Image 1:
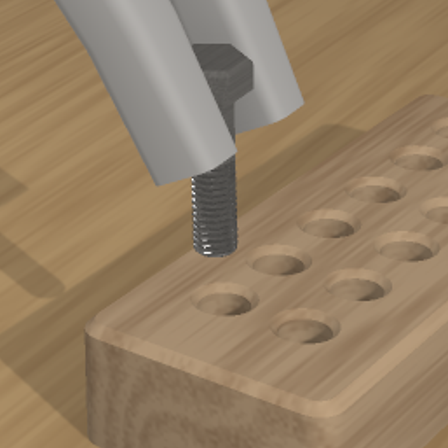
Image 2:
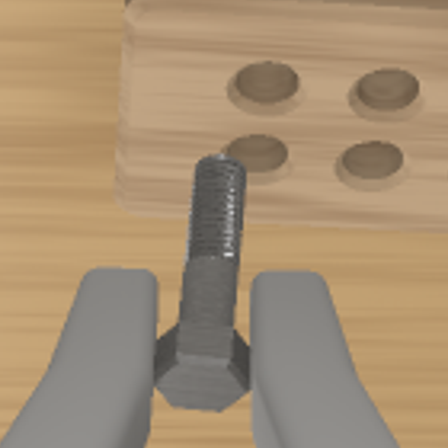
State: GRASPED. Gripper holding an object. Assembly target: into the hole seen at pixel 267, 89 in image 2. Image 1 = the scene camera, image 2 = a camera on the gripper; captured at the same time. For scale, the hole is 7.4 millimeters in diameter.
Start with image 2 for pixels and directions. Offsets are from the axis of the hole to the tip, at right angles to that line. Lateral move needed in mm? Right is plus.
5 mm
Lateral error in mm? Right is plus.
-5 mm
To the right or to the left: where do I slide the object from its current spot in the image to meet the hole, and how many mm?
To the right, 5 mm
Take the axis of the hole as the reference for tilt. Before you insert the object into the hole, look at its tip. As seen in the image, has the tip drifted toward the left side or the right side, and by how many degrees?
The right side, 4 degrees
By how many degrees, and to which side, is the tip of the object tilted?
4° to the right
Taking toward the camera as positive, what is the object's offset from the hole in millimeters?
-1 mm
